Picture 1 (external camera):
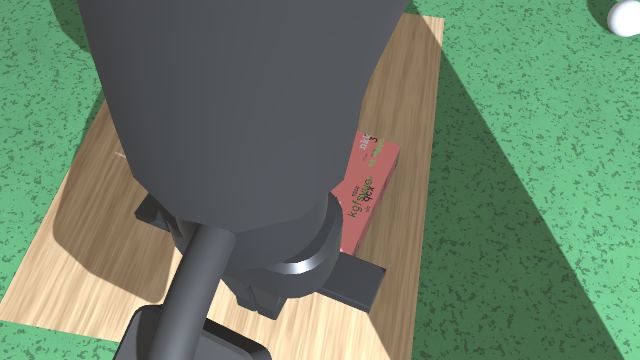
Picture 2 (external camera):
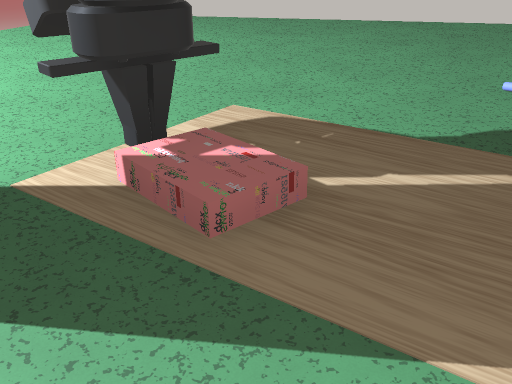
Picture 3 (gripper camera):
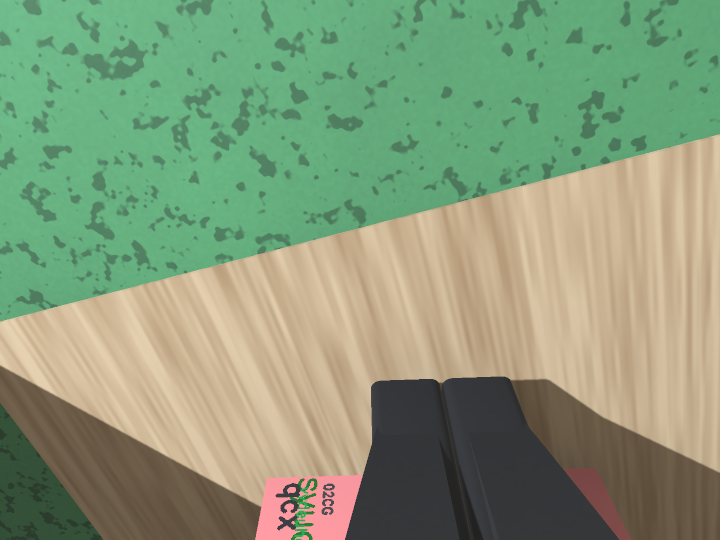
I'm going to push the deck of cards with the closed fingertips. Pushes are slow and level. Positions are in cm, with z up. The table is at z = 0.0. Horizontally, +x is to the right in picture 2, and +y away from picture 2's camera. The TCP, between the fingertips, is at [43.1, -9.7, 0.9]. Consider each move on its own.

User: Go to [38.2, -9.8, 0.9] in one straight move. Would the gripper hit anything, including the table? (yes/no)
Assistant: no

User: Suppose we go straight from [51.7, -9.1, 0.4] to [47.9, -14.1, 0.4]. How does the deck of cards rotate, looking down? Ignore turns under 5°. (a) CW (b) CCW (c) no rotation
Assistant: c

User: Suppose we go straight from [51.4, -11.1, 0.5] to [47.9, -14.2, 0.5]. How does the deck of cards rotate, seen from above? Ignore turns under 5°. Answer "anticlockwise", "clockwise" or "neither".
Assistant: neither

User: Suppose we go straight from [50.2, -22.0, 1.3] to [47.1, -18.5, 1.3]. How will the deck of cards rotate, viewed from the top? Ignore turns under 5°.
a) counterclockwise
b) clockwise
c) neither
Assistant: b

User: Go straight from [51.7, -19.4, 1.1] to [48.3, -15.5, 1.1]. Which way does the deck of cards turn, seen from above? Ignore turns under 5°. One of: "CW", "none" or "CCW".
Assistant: none
